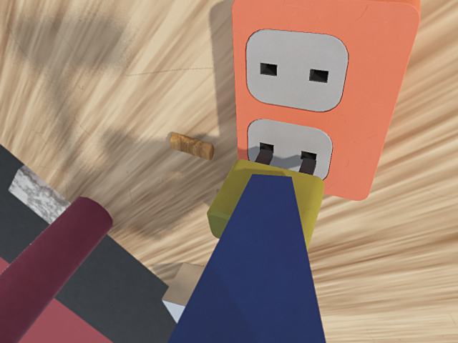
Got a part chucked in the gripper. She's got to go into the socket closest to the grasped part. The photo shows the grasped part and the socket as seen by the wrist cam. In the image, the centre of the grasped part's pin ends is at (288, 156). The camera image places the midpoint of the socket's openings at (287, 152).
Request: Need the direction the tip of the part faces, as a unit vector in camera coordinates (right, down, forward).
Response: [0.39, -0.68, 0.62]
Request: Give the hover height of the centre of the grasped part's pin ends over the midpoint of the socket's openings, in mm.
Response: 3.6
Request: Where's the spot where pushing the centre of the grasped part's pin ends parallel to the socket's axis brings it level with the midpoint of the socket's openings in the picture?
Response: (290, 152)
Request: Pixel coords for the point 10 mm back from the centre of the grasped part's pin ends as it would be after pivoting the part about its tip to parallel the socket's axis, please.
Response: (282, 168)
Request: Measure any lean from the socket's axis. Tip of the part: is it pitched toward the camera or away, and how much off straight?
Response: Toward, 6°
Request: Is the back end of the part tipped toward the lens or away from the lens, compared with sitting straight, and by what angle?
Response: Away from the lens, 6°
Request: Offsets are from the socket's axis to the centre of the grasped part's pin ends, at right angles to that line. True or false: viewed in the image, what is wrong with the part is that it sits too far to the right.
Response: True
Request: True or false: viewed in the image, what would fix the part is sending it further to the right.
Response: False
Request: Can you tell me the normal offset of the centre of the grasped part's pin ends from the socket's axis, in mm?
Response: 1.6
